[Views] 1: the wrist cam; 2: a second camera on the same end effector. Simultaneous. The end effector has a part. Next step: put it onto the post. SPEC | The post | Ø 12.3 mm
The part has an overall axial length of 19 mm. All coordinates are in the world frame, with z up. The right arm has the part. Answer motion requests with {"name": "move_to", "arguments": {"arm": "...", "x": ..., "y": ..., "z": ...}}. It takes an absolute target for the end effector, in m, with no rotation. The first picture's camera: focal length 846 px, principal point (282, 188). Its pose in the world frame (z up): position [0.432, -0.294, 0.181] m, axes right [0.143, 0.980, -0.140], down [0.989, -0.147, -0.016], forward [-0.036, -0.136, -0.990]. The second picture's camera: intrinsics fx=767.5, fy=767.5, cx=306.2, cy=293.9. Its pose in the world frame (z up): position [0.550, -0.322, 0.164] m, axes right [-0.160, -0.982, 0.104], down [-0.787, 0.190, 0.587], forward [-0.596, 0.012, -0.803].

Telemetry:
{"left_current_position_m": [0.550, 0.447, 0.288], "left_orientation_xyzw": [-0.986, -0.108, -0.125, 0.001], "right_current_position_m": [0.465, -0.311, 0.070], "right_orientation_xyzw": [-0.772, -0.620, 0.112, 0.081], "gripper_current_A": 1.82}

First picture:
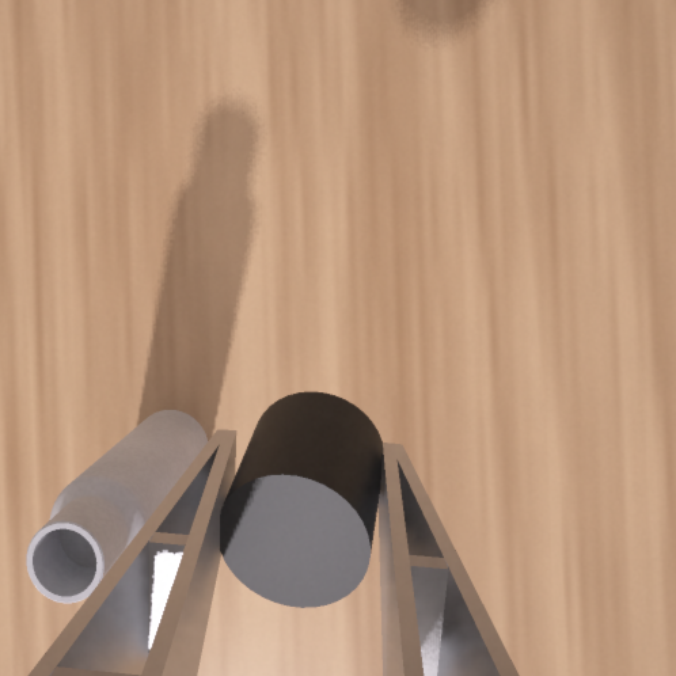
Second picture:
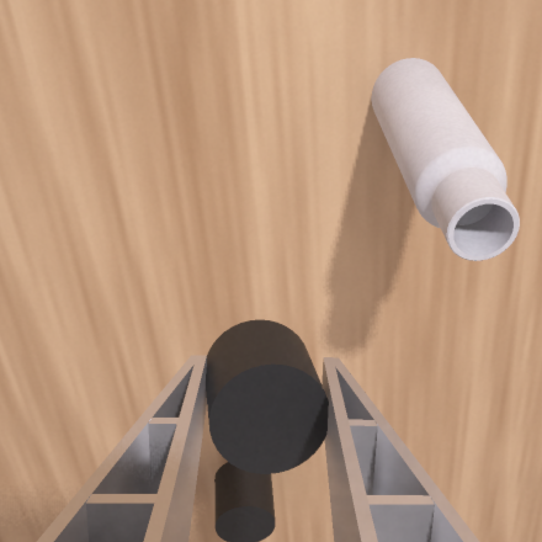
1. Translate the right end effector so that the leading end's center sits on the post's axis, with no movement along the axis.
{"name": "move_to", "arguments": {"arm": "right", "x": 0.479, "y": -0.352, "z": 0.070}}
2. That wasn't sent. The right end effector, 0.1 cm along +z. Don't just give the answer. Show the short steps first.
Now at [0.465, -0.311, 0.070]
Move by [0.000, 0.000, 0.001]
x: 0.465 + 0.000 = 0.465
y: -0.311 + 0.000 = -0.311
z: 0.070 + 0.001 = 0.071
=> {"name": "move_to", "arguments": {"arm": "right", "x": 0.465, "y": -0.311, "z": 0.071}}
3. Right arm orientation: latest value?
[-0.772, -0.620, 0.112, 0.081]
